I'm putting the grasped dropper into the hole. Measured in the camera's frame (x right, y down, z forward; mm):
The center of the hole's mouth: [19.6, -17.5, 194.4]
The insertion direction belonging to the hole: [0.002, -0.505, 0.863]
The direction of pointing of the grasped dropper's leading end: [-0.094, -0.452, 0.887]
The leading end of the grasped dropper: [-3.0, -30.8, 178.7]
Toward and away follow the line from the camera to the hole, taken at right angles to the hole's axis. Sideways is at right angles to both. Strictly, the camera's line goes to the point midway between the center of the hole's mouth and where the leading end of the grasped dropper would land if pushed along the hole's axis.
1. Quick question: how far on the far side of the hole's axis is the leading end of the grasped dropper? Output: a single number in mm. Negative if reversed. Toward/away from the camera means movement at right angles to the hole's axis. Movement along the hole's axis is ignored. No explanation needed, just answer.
-21.6
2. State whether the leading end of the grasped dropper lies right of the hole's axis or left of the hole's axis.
left
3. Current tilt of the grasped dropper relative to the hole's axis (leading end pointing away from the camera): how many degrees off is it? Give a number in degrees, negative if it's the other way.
+3
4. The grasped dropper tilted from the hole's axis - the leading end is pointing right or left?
left
